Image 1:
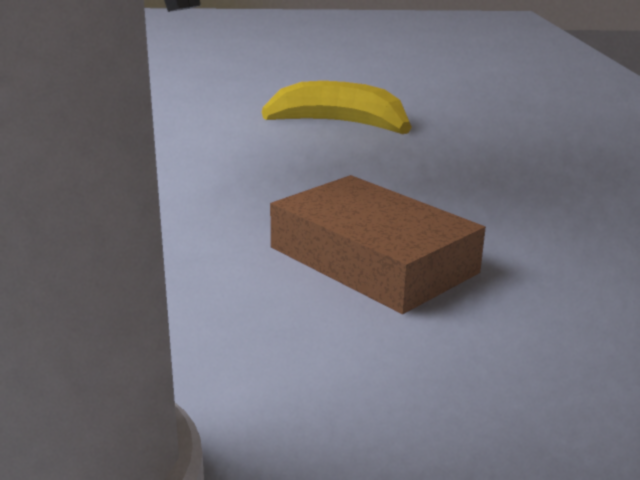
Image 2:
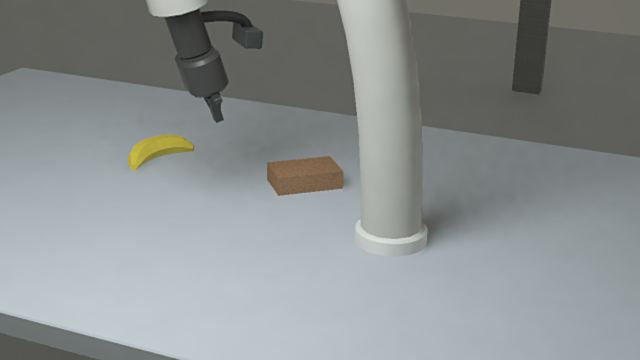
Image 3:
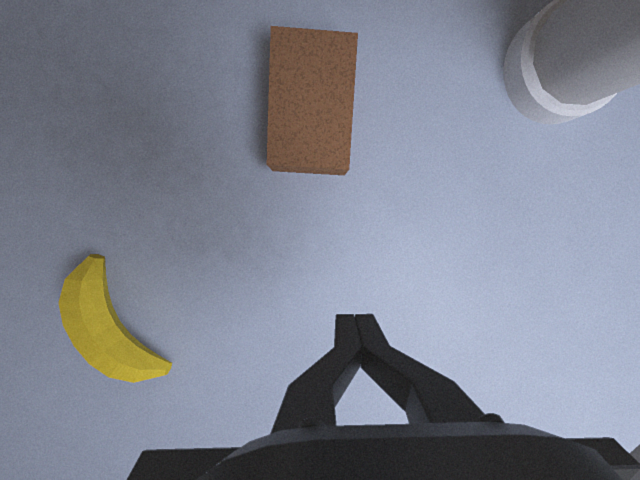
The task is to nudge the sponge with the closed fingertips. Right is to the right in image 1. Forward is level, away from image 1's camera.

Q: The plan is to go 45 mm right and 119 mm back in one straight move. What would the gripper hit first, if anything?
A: Nothing
